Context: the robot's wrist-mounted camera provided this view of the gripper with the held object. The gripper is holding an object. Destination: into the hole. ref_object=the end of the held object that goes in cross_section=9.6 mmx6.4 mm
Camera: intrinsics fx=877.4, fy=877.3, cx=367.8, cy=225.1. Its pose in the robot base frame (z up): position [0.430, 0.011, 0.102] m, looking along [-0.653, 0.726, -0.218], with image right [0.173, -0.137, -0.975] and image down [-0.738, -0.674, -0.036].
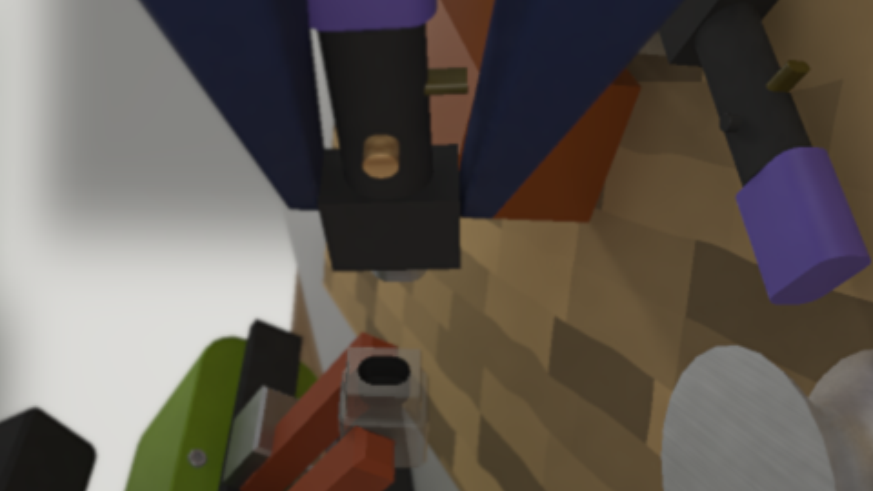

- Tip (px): (399, 267)
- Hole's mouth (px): (384, 370)
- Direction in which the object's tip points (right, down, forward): [0.10, 0.60, 0.80]
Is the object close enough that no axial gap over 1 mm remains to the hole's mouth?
No
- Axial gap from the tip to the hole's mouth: 36 mm
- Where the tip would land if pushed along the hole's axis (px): (398, 393)
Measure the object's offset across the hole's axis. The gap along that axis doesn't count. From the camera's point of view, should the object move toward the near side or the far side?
Toward the far side.
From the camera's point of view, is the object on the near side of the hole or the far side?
The near side.
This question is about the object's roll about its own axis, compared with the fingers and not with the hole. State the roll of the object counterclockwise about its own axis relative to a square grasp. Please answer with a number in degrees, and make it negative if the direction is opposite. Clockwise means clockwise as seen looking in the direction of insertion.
+1
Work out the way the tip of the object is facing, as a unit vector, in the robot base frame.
[-0.94, 0.16, -0.29]
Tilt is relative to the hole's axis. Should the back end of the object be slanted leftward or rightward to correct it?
It should be slanted rightward.
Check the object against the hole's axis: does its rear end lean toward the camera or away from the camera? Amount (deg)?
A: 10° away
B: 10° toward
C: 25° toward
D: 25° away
B
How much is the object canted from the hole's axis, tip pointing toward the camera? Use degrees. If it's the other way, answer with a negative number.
-10
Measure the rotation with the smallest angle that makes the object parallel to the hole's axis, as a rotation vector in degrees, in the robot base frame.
[-2, 6, 9]
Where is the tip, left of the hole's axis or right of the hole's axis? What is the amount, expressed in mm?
Right, 3 mm
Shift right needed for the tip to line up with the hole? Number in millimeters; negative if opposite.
-3
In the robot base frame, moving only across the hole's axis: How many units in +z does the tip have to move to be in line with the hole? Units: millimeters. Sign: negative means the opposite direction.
+2
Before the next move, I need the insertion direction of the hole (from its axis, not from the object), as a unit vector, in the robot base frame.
[-0.98, 0.00, -0.19]
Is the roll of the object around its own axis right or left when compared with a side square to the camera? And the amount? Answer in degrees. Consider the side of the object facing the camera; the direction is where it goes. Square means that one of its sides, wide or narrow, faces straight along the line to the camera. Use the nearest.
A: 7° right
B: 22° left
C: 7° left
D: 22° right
C
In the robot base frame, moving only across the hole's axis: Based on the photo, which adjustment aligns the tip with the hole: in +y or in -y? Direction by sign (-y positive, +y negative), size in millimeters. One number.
-6
